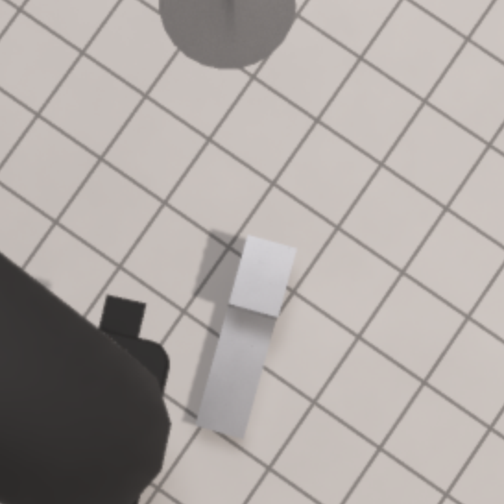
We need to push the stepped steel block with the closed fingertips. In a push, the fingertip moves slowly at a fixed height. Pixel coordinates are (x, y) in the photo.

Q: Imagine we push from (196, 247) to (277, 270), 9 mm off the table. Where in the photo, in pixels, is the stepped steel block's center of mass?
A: (251, 316)

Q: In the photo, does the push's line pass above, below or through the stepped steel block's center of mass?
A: Above it

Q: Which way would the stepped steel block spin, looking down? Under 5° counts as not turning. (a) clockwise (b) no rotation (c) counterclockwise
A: a
